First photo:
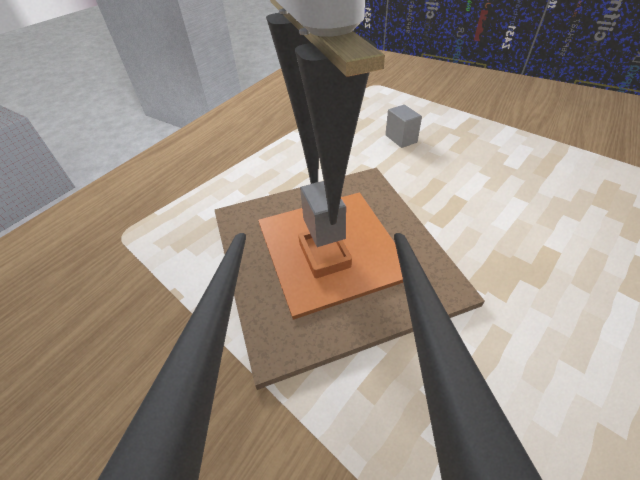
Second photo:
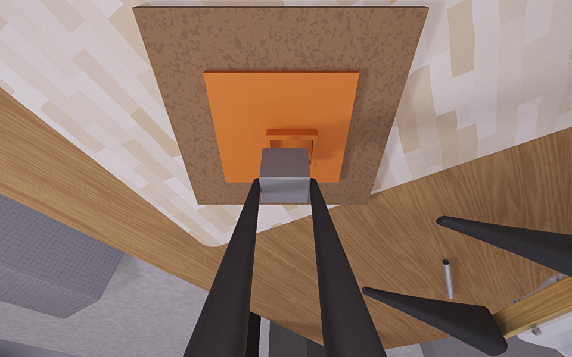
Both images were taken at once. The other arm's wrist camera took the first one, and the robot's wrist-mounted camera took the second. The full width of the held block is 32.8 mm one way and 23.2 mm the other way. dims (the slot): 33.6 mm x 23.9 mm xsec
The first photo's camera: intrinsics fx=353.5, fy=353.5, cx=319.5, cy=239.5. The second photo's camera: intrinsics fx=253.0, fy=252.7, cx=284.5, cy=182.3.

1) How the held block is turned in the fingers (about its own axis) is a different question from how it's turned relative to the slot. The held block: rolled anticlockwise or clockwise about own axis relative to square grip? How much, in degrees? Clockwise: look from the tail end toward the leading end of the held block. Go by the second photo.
0 degrees

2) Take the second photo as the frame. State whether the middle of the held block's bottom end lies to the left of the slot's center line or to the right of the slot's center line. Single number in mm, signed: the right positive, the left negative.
-5

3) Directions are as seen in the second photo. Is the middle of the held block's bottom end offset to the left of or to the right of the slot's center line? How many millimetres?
Left, 5 mm

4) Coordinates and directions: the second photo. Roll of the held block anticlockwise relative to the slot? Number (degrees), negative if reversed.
0

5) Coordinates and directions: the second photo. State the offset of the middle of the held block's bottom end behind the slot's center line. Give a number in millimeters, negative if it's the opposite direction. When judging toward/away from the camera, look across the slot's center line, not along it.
-2

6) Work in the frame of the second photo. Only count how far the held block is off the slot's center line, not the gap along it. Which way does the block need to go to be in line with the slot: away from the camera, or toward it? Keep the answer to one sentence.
It needs to go away from the camera.

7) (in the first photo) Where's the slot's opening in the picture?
[324, 245]

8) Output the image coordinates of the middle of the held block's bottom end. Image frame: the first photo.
[323, 229]

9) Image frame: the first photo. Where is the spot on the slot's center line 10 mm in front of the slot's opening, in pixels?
[323, 236]

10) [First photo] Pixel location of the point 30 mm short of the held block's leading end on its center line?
[322, 200]

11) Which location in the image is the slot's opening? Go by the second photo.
[291, 152]

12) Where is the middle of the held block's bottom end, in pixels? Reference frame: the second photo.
[285, 159]

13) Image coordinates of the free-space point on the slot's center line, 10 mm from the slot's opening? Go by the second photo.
[291, 160]

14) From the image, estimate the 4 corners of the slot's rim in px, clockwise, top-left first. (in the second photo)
[270, 140], [313, 140], [311, 164], [271, 164]

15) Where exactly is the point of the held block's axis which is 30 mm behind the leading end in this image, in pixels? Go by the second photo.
[285, 186]

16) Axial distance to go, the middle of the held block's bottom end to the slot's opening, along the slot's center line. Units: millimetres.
12 mm

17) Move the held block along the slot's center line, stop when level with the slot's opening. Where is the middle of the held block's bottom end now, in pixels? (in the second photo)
[285, 150]

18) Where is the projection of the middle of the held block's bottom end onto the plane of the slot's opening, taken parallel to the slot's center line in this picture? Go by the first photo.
[324, 240]
